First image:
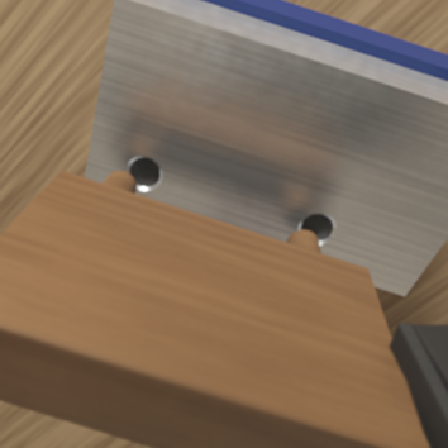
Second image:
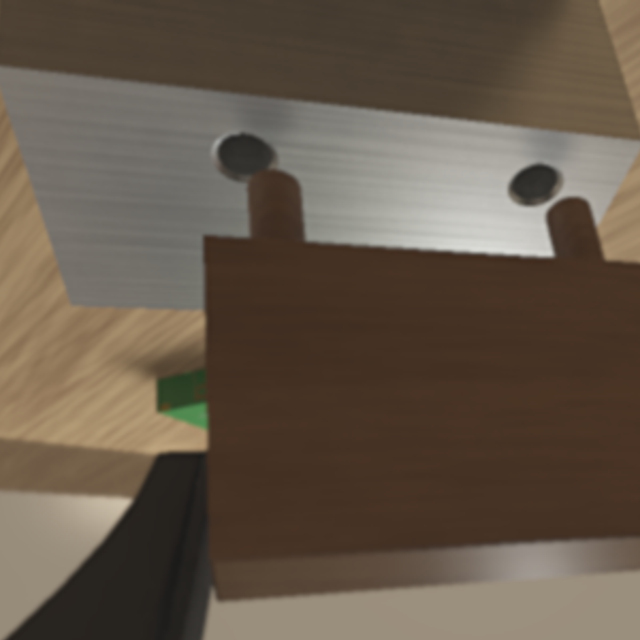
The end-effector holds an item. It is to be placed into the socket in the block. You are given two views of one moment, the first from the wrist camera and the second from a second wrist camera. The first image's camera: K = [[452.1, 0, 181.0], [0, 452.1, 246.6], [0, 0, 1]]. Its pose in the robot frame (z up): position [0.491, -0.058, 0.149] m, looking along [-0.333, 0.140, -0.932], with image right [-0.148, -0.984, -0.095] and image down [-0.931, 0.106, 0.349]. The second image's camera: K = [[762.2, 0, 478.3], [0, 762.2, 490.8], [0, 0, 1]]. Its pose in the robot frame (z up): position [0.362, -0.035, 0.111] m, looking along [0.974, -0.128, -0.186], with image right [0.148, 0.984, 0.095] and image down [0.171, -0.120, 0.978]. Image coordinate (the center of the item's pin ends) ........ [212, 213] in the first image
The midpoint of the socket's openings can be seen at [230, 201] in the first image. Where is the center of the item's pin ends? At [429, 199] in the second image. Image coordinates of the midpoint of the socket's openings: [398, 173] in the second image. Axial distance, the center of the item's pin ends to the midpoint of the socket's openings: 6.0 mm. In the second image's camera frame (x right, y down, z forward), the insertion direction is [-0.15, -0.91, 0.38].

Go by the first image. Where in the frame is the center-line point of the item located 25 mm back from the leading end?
[199, 275]

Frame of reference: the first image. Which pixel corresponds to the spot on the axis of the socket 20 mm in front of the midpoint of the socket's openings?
[224, 245]

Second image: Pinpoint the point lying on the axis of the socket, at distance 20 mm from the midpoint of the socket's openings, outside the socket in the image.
[415, 280]

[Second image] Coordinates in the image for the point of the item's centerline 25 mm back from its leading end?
[453, 342]

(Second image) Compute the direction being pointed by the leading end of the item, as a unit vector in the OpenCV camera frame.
[-0.15, -0.91, 0.38]

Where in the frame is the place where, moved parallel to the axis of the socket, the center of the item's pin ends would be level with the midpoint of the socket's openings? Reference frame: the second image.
[424, 168]

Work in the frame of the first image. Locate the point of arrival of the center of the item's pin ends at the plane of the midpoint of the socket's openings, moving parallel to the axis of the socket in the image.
[215, 201]

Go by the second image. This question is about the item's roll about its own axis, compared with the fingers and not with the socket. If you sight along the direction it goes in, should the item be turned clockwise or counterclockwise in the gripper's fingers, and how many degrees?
Counterclockwise, 15 degrees

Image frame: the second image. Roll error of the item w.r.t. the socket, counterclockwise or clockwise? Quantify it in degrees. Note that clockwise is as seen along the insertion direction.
0°

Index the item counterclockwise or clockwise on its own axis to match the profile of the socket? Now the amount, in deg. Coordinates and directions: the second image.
0°

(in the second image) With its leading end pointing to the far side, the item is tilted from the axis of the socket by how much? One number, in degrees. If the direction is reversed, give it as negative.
0

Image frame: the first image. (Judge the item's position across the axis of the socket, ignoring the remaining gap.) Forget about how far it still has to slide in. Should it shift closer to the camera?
Yes

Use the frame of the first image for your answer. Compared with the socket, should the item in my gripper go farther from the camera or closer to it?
It should go closer to the camera.
